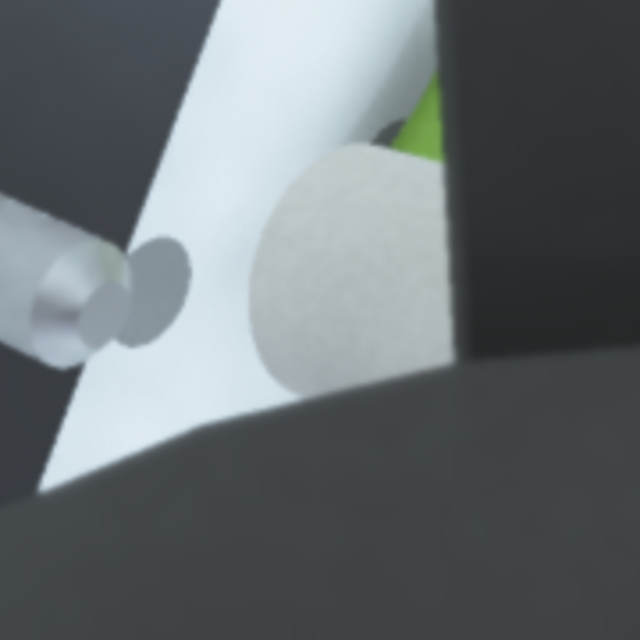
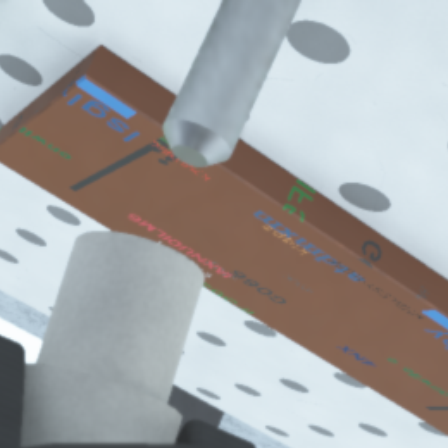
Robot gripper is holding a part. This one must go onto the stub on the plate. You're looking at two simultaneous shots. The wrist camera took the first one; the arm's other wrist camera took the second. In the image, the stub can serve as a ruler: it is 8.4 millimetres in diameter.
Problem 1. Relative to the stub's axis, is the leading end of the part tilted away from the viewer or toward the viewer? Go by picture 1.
away
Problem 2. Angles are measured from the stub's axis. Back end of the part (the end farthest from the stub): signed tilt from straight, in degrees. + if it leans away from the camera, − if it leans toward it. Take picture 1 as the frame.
-6°
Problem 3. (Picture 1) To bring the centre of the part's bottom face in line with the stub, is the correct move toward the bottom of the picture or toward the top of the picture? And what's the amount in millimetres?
down, 8.4 mm
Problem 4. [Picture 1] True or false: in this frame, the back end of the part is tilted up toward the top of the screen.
True
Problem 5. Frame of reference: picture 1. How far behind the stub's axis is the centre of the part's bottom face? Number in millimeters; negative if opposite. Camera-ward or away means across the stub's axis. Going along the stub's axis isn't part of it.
+6.5
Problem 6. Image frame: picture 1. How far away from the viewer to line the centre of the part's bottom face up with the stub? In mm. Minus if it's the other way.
-6.5
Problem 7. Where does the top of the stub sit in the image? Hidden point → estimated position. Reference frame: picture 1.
(104, 315)
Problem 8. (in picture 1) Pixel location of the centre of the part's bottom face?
(338, 271)
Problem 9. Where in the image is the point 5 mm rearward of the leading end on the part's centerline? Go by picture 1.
(398, 289)
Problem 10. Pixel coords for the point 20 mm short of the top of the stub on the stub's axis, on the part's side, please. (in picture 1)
(354, 431)
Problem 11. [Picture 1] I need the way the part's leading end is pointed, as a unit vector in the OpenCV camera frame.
[-0.83, -0.23, 0.51]
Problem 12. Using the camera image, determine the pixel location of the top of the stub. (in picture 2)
(189, 156)
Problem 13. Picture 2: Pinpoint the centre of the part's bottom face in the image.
(139, 258)
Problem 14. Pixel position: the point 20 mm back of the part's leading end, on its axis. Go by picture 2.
(91, 414)
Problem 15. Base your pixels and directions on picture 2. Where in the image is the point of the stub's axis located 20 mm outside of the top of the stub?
(116, 312)
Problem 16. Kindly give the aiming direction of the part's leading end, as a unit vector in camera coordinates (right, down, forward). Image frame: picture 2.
[0.29, -0.94, 0.15]
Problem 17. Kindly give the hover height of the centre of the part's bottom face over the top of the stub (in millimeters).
9.9 mm
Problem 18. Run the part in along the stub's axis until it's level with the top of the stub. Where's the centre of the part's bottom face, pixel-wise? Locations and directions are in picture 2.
(172, 188)
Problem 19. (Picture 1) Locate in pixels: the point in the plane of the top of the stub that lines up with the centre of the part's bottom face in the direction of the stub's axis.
(220, 220)
